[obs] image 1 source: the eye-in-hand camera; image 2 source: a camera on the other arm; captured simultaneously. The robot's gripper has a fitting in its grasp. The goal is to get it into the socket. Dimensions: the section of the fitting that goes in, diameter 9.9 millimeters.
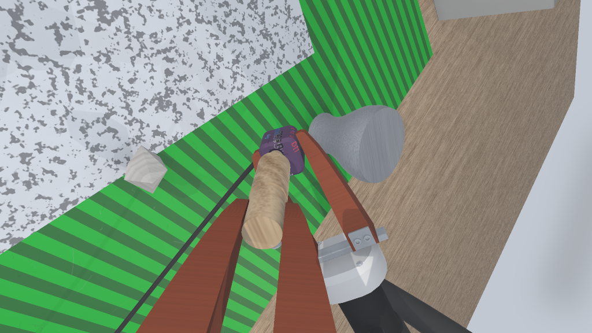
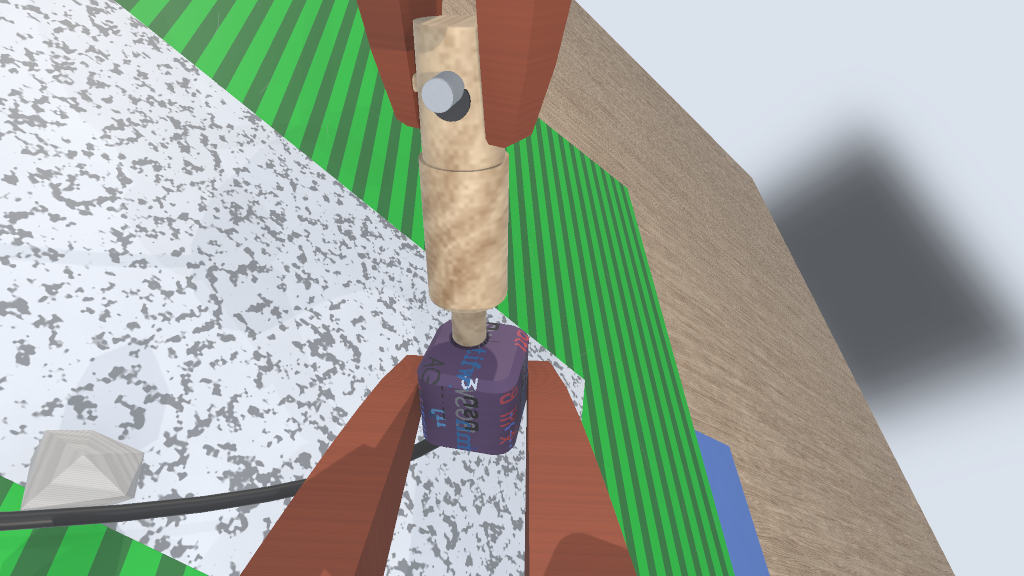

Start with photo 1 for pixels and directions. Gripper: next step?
It's lined up and straight, so push it straight in.
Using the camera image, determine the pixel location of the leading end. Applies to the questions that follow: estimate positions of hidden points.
(276, 156)
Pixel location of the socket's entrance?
(276, 156)
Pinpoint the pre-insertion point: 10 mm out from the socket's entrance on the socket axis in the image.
(274, 162)
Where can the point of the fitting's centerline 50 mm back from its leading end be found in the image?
(268, 195)
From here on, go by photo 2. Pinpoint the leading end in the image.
(469, 336)
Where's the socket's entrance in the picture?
(469, 336)
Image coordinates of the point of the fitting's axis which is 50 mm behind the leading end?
(464, 171)
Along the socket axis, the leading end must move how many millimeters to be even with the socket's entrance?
0.2 mm
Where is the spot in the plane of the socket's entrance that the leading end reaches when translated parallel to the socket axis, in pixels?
(469, 336)
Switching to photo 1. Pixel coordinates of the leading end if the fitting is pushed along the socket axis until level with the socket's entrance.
(276, 156)
